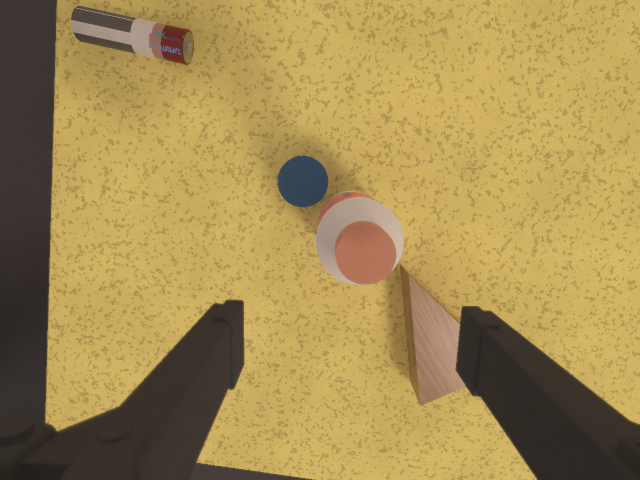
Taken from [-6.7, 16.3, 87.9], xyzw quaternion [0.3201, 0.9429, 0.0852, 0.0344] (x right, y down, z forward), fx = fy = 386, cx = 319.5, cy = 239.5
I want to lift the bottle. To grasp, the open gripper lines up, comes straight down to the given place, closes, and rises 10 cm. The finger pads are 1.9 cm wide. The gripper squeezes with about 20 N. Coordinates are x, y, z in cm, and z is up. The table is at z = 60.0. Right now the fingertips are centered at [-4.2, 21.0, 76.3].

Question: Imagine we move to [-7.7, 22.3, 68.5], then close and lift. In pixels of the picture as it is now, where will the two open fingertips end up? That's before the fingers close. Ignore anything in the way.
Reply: [343, 248] and [475, 252]

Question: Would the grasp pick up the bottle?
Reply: No.
